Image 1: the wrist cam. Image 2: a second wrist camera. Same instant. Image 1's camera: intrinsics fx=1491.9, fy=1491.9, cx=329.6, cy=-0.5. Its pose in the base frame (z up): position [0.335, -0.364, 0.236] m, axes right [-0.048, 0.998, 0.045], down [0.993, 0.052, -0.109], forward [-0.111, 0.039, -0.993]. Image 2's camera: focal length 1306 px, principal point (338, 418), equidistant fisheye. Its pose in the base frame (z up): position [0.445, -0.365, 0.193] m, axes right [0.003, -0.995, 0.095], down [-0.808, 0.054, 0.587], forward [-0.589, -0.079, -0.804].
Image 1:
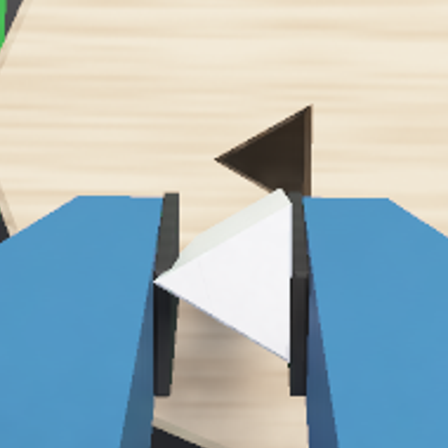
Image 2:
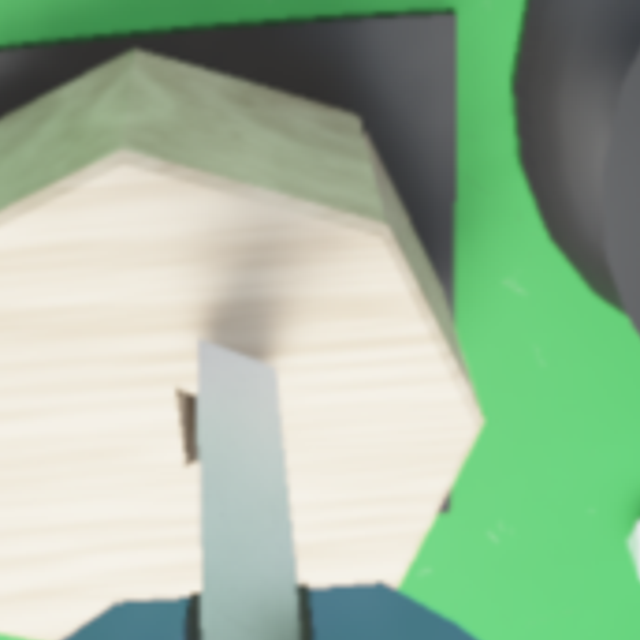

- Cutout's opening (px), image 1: (278, 160)
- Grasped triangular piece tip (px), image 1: (252, 235)
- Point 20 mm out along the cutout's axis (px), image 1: (280, 159)
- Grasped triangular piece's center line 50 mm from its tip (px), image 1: (248, 261)
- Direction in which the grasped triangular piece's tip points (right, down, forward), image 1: [-0.04, 0.11, 0.99]
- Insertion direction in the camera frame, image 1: [-0.04, 0.11, 0.99]
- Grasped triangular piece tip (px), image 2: (226, 372)
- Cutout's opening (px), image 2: (209, 426)
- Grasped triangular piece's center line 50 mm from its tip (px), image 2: (239, 631)
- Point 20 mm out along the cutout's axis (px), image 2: (211, 516)
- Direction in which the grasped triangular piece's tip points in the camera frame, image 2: [-0.10, -0.59, 0.80]
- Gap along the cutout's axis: 0.001 m
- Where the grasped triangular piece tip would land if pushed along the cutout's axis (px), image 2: (226, 368)
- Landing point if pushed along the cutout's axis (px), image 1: (252, 235)

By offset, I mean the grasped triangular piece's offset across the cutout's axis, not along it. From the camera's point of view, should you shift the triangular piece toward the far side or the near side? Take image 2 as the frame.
The far side

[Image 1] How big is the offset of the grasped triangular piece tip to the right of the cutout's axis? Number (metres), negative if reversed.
-0.003
